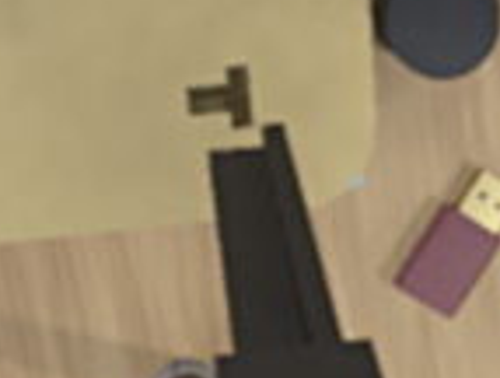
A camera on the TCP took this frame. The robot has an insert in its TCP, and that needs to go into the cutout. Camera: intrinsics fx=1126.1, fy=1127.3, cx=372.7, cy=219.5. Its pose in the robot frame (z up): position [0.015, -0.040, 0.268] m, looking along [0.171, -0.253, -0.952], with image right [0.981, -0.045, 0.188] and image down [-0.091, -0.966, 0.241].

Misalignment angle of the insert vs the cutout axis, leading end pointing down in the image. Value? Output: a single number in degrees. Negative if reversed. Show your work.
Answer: Leading end at [247, 160]
50 mm back along its center line: [286, 359]
If it were straight, that would be at [284, 248]
The difference has a component of 116.4 px down in the image
At about 8.55 px/mm, that's 116.4 / 8.55 = 13.6 mm
Its tail end leans asin(13.6 / 50) = 16° that way, so its leading end points up in the image
Answer: -16

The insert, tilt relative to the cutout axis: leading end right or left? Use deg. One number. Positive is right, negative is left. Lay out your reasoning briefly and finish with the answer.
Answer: Leading end at [247, 160]
50 mm back along its center line: [286, 359]
If it were straight, that would be at [284, 248]
The difference has a component of 1.7 px right
At about 8.96 px/mm, that's 1.7 / 8.96 = 0.2 mm
Its tail end leans asin(0.2 / 50) = 0° that way
Answer: 0

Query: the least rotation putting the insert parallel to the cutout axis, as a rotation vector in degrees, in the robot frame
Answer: [-16, 1, 0]

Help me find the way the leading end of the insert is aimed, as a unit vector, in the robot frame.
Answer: [0.01, 0.27, -0.96]

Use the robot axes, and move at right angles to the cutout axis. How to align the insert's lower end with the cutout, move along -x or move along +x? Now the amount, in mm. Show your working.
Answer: Move right ≈ -0.7 mm, along [1.00, -0.05, 0.00]
Move down in the image ≈ -0.9 mm, along [-0.05, -1.00, 0.00]
x: -0.7 × 1.0 + -0.9 × -0.05 = -0.7 mm
Answer: -x, 0.7 mm

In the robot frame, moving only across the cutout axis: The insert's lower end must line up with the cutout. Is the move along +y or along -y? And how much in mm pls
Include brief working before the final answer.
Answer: Move right ≈ -0.7 mm, along [1.00, -0.05, 0.00]
Move down in the image ≈ -0.9 mm, along [-0.05, -1.00, 0.00]
y: -0.7 × -0.05 + -0.9 × -1.0 = 0.9 mm
Answer: +y, 0.9 mm
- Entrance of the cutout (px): [219, 98]

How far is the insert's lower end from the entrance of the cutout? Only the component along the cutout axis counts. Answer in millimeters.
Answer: Can't tell exactly when looking along the axis: roughly 47 to 71 mm. A side view would settle it.
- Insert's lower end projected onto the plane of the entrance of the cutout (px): [222, 103]
